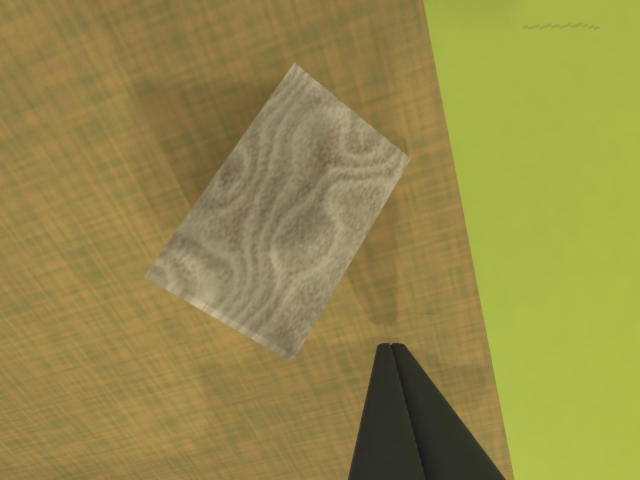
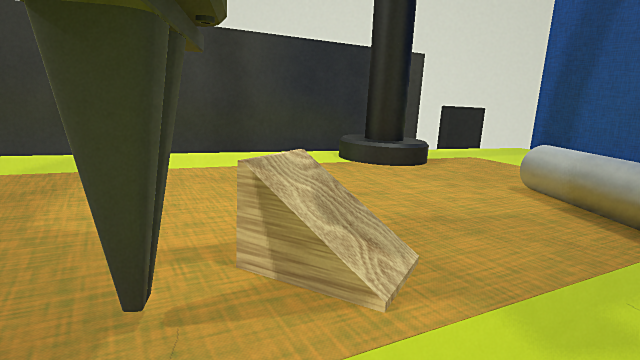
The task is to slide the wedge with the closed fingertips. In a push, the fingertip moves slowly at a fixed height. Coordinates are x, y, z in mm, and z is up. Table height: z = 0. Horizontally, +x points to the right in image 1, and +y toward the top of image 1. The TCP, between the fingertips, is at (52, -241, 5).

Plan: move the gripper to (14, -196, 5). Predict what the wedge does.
It slides, and turns clockwise by about 40° (seen from above).
